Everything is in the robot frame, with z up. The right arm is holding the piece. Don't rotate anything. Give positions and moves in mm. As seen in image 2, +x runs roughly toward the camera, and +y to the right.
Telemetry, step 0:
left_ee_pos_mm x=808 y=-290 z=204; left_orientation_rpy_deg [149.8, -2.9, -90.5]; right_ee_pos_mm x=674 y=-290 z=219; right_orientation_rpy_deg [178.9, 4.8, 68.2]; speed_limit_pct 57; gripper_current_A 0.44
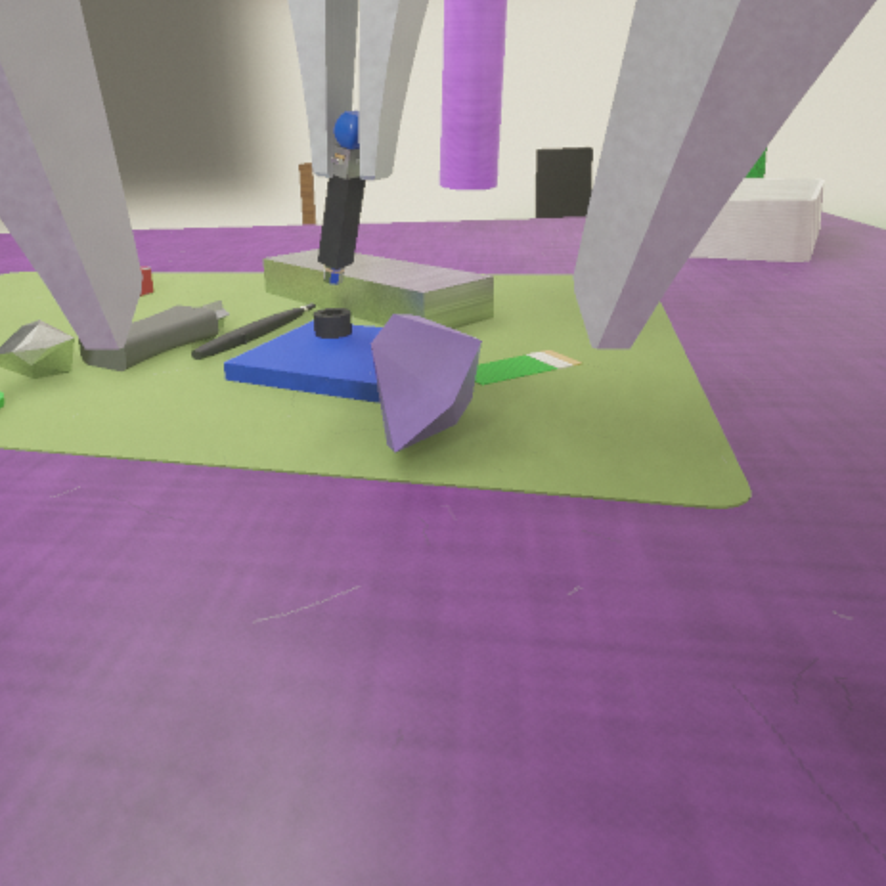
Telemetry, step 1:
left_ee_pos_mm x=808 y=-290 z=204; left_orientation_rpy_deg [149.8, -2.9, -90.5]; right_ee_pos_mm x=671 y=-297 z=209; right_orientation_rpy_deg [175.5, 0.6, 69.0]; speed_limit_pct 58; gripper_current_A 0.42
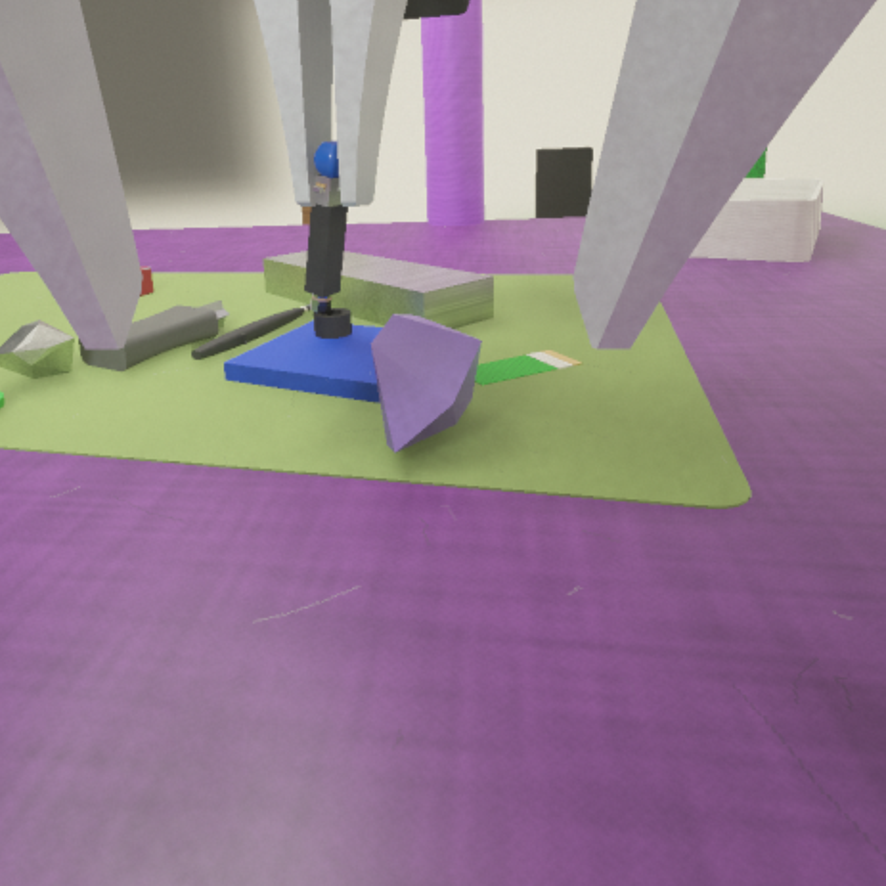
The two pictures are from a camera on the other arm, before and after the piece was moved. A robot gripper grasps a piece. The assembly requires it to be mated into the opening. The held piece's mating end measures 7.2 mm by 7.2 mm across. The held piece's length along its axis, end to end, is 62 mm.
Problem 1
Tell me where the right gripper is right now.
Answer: x=671 y=-297 z=209
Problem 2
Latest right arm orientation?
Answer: [175.5, 0.6, 69.0]
